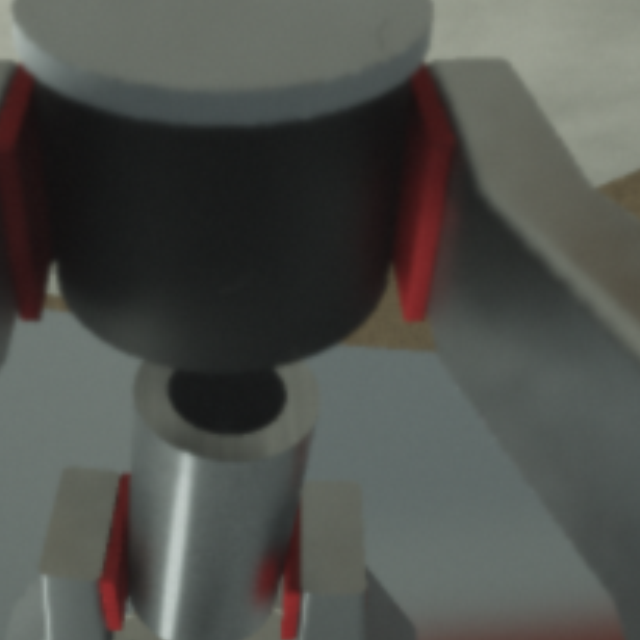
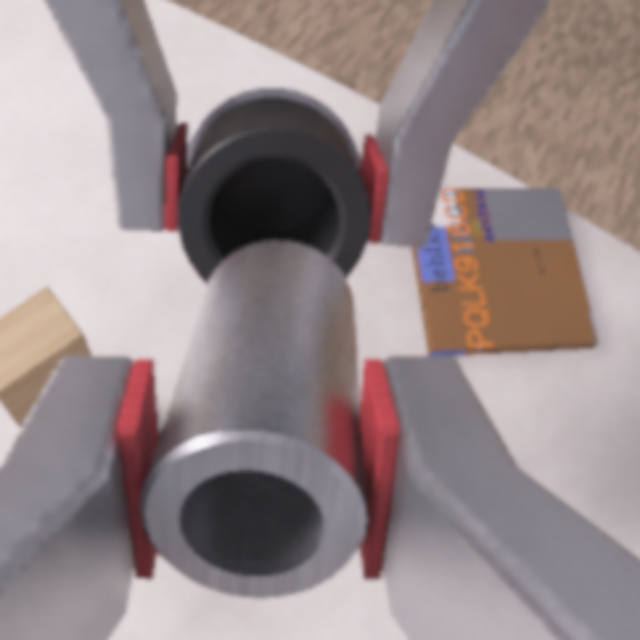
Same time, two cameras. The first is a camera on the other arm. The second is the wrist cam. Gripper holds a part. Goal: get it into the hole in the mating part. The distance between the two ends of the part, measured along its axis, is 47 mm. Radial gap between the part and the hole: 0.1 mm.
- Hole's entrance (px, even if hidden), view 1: (222, 259)
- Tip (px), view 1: (227, 391)
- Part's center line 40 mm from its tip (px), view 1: (205, 565)
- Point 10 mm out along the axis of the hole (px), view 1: (222, 330)
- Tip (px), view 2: (278, 312)
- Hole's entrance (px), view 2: (274, 223)
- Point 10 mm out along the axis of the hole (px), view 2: (275, 244)
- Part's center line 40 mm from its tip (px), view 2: (257, 480)
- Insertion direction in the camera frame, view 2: [0.01, -0.43, 0.90]
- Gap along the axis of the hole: 25 mm
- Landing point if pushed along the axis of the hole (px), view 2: (275, 249)
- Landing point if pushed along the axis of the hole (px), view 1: (227, 232)
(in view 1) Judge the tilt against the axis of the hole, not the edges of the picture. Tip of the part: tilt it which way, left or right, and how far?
4.5° to the left
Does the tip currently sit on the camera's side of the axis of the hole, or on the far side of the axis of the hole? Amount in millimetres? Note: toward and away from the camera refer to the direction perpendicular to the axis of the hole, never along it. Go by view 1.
Far side, 5 mm
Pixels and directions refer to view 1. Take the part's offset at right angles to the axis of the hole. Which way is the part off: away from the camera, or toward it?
away
